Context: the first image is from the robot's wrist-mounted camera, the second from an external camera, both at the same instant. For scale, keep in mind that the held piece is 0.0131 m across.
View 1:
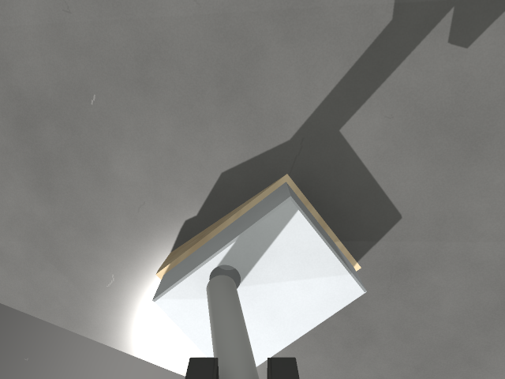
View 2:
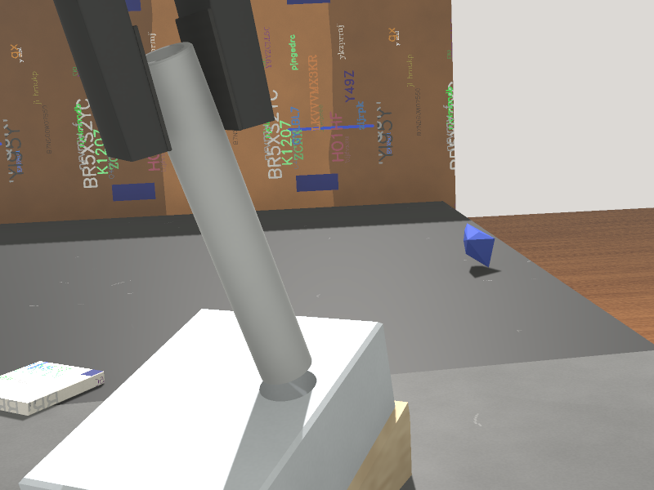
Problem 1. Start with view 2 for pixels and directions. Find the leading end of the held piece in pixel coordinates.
(286, 367)
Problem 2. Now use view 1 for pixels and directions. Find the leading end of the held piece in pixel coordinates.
(221, 288)
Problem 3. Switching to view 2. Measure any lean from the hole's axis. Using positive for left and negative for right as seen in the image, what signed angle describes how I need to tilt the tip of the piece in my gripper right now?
9°
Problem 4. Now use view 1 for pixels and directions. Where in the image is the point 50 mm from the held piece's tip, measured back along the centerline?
(234, 361)
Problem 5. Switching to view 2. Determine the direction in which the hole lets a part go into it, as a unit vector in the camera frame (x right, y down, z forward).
[0.15, 0.91, 0.39]
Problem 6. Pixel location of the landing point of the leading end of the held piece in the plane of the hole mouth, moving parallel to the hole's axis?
(288, 376)
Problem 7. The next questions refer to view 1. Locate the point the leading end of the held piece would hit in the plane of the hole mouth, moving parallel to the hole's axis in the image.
(221, 285)
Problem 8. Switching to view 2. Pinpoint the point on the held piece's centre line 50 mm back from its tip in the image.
(213, 185)
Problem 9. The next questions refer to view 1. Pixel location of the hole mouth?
(225, 279)
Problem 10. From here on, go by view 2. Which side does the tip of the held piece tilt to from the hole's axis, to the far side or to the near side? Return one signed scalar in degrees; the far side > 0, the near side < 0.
+2
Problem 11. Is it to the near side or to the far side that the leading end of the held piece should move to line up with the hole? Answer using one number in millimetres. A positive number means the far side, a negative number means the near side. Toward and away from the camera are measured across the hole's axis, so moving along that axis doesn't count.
-3.4
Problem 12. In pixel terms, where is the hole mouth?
(287, 384)
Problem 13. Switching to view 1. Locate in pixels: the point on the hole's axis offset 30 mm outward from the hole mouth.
(220, 315)
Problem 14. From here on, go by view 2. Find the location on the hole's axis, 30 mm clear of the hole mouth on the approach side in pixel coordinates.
(265, 272)
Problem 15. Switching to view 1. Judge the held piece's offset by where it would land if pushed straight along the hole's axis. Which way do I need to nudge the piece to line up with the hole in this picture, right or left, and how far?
Right, 1.1 mm
